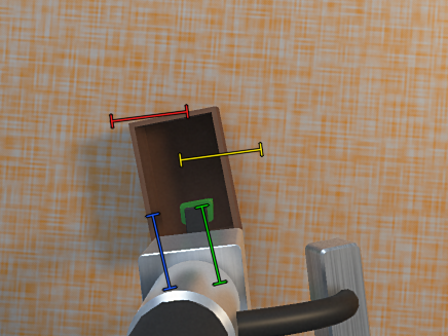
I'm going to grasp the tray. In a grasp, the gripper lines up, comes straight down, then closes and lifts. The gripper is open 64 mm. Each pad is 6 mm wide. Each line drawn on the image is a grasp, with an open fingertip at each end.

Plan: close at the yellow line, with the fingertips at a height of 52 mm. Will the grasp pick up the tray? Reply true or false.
false
